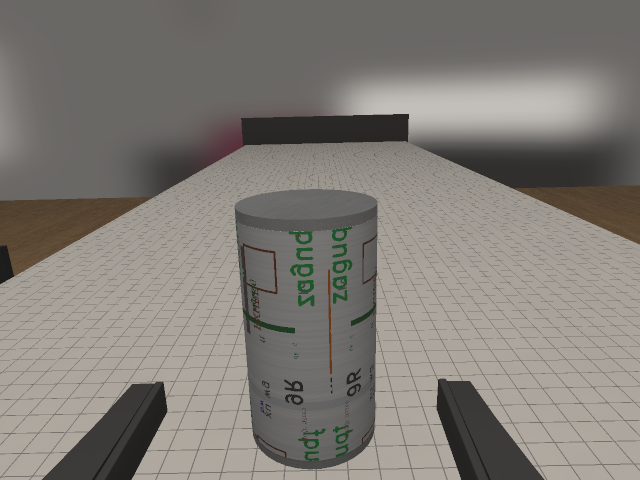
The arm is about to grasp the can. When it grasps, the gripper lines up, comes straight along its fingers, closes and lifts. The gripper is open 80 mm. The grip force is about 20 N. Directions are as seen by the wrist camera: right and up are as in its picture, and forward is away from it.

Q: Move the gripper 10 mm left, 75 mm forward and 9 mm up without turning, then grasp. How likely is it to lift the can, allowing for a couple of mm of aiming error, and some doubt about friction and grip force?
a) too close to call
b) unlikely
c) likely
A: b
